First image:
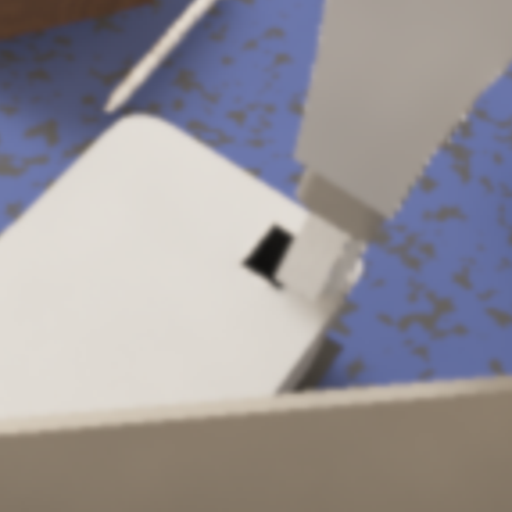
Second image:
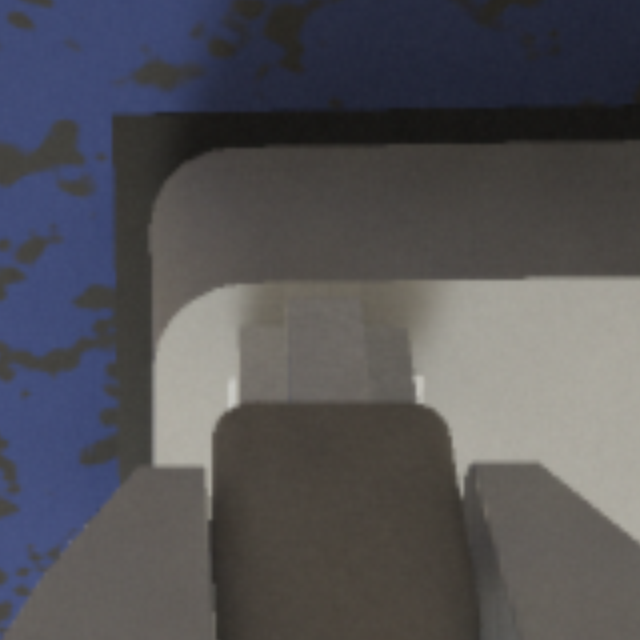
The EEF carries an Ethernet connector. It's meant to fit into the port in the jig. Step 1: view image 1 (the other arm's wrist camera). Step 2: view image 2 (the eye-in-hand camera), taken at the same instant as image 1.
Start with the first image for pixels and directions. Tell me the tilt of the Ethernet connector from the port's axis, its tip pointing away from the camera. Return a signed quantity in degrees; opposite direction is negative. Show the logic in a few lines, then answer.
If it were straight, the Ethernet connector would be seen about 48° from end-on
It's seen about 50° from end-on
Its rear end leans 50 - 48 = 2° away from the camera, so its tip points toward the camera
So: -2
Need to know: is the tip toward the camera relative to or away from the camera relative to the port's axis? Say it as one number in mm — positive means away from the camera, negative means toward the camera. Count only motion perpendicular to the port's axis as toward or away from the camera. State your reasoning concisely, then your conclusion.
The first image: tip at (309, 271), port at (276, 255)
The second image: tip at (320, 366), port at (323, 429)
Let g be the gap along the axis, d the offset away from the first image's camera, and s the offset to the right in the first image
s ≈ 5.4 mm
In the first image it looks 0.1 mm out along the axis: 0.74 g + 0.67 d - 0.01 s = 0.1
In the second image it looks 0.4 mm across the axis (right is positive): -1.0 d + 0.04 s = 0.4
Solving: g = 0.4 mm, d = -0.2 mm
So: -0.2
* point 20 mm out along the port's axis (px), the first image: (323, 160)
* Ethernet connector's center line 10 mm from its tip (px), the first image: (334, 224)
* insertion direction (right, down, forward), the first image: [-0.34, 0.57, 0.75]
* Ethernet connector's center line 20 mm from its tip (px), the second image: (331, 527)
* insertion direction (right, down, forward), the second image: [0.01, -0.57, 0.82]
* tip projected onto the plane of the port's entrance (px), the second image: (319, 363)
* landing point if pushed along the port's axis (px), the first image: (308, 273)
